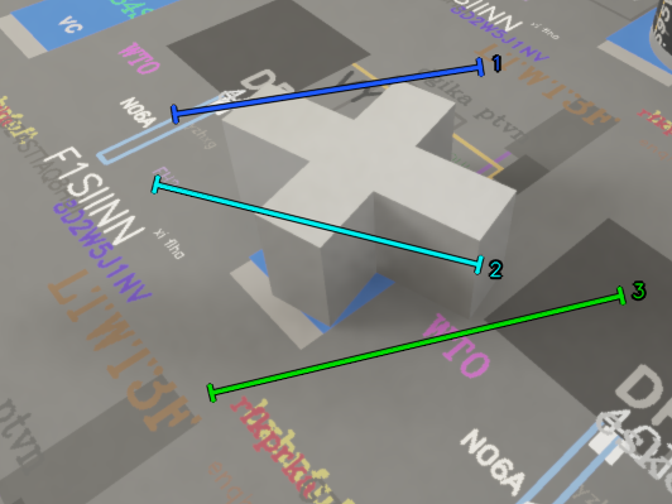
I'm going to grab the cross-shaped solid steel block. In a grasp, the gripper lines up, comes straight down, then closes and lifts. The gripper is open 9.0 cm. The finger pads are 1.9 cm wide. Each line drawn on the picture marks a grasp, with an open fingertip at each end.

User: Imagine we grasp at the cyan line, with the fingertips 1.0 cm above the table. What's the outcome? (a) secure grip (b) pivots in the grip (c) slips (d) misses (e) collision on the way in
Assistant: e
